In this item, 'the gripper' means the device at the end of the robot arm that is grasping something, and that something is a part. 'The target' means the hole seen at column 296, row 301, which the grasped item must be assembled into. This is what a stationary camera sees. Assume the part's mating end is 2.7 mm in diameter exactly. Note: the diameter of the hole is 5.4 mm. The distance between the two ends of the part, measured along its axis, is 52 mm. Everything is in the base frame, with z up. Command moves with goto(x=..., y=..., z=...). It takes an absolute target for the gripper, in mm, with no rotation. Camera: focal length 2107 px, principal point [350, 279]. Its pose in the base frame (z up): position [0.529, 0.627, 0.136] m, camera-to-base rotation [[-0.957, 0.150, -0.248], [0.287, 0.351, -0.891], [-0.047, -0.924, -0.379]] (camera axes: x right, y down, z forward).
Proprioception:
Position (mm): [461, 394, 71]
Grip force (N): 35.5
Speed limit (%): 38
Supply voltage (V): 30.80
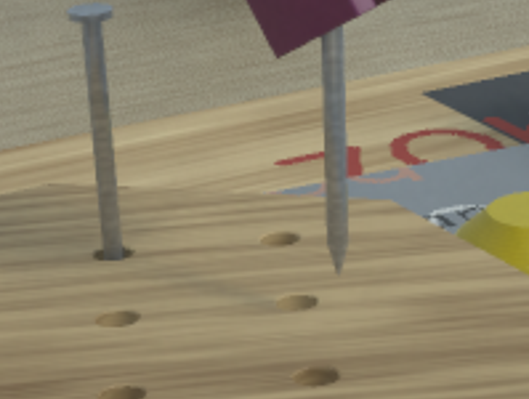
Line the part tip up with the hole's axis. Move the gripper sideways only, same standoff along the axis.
goto(x=464, y=385, z=71)

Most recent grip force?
35.5 N

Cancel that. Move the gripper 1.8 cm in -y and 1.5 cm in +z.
goto(x=461, y=376, z=86)
